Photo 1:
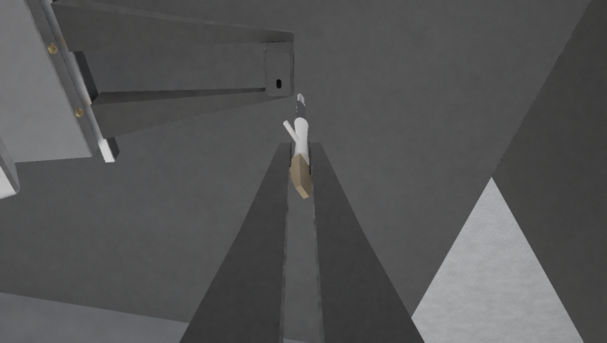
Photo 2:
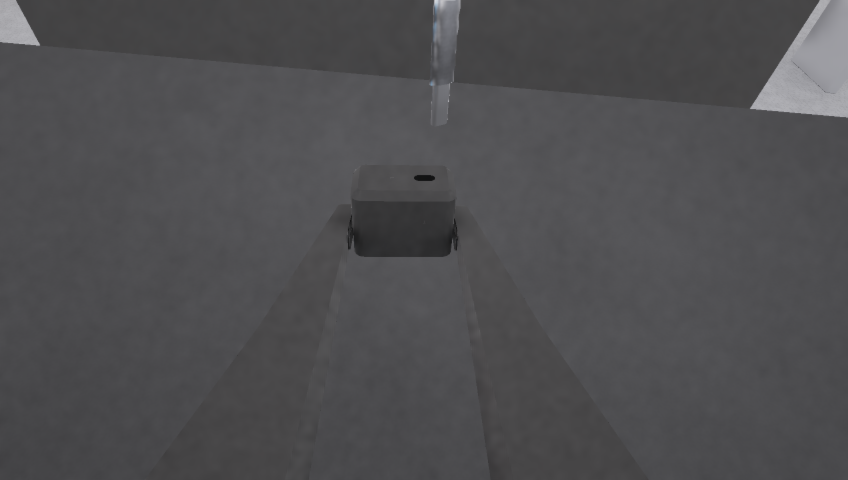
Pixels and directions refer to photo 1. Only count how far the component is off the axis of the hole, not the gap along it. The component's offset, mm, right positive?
12.6 mm
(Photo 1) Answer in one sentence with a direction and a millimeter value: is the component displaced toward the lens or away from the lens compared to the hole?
It is displaced 3.0 mm away from the lens.
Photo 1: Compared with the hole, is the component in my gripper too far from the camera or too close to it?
It's too far from the camera.
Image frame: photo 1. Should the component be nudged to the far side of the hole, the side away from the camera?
No
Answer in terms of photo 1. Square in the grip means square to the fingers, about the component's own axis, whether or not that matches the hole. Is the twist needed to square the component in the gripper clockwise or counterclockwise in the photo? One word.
clockwise
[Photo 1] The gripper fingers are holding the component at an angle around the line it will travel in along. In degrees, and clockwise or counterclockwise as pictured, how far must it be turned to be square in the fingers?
29 degrees, clockwise
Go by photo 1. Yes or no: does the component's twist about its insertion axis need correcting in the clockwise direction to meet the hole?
Yes
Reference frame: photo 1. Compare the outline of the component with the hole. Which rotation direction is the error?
Counterclockwise
